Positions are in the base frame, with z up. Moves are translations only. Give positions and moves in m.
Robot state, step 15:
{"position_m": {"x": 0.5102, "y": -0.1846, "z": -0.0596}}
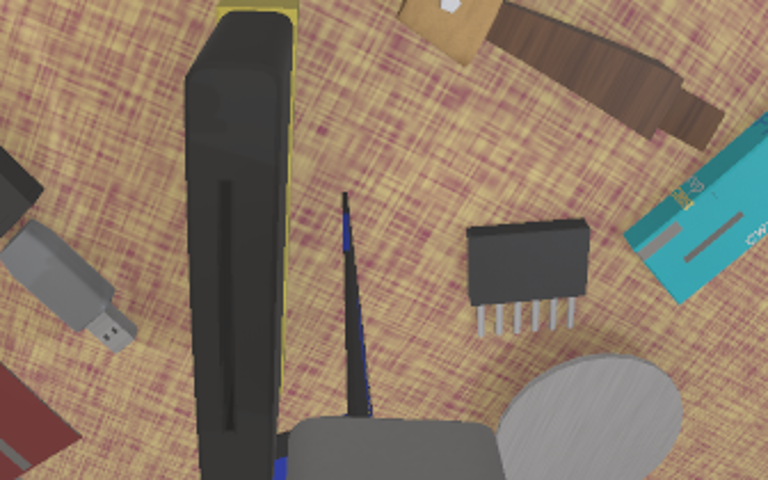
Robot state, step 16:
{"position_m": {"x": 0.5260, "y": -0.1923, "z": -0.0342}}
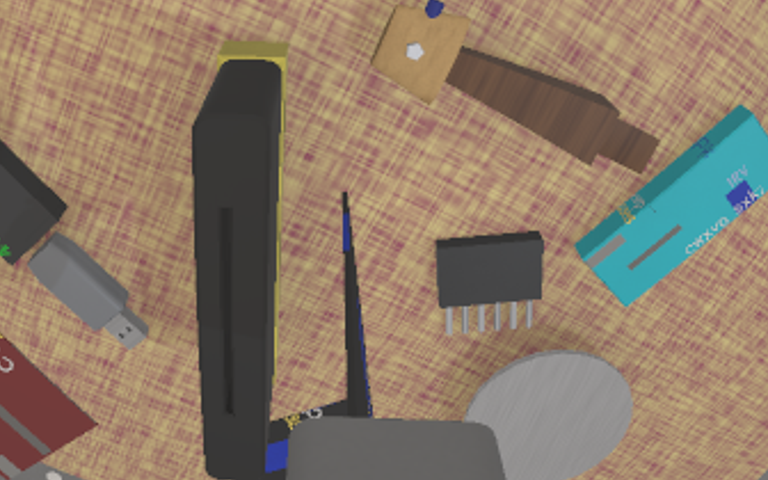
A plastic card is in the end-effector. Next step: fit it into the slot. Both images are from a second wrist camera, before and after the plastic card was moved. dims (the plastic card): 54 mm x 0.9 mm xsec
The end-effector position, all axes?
{"x": 0.5260, "y": -0.1923, "z": -0.0342}
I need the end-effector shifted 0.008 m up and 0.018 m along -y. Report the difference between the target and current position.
{"x": 0.0000, "y": -0.0180, "z": 0.0080}
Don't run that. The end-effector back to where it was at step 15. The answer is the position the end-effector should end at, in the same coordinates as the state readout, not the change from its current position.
{"x": 0.5102, "y": -0.1846, "z": -0.0596}
